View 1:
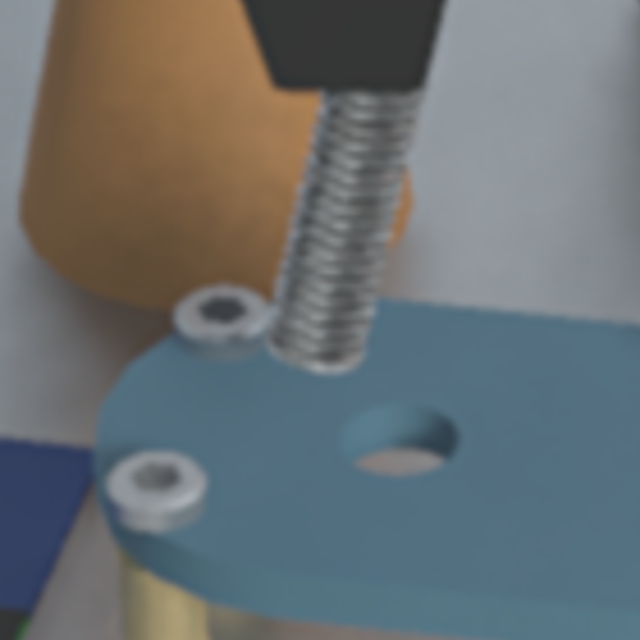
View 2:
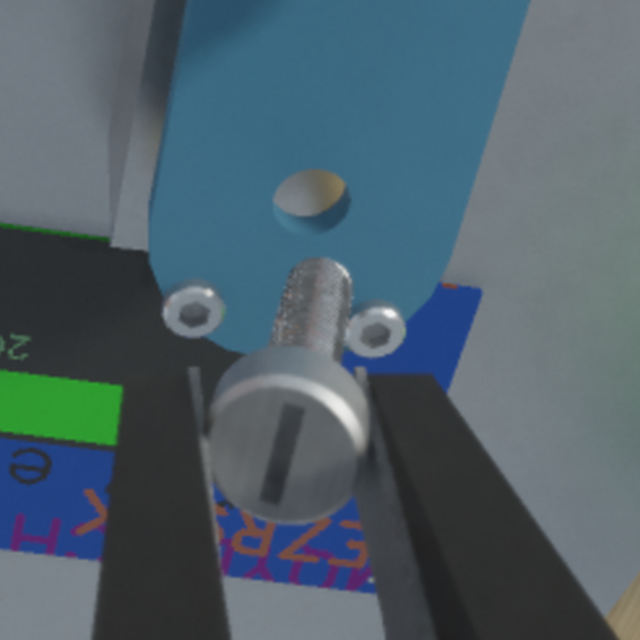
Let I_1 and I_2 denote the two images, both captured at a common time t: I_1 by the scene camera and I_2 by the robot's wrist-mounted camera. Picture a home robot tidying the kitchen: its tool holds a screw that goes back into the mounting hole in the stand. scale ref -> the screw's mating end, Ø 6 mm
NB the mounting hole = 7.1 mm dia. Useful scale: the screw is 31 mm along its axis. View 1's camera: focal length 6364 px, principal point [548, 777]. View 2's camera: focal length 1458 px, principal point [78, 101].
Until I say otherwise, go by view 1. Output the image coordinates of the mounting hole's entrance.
[399, 439]

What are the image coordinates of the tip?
[312, 353]

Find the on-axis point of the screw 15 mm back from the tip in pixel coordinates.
[367, 115]

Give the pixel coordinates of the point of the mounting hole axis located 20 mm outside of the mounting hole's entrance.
[393, 153]

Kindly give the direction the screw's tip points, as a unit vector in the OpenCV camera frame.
[-0.23, 0.88, 0.41]

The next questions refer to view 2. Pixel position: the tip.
[319, 286]

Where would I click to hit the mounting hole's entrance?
[311, 202]

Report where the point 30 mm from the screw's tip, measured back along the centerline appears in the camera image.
[283, 445]

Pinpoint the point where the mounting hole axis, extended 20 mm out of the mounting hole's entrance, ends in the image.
[347, 337]

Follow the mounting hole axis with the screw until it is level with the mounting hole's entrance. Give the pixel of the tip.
[309, 248]

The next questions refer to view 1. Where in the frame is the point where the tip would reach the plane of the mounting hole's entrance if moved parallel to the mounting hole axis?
[314, 439]

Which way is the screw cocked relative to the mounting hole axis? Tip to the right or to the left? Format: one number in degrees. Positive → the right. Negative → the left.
-14

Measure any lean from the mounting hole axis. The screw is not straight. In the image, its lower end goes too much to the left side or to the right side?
left

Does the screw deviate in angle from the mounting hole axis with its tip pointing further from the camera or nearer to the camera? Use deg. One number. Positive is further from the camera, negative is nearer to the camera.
-13
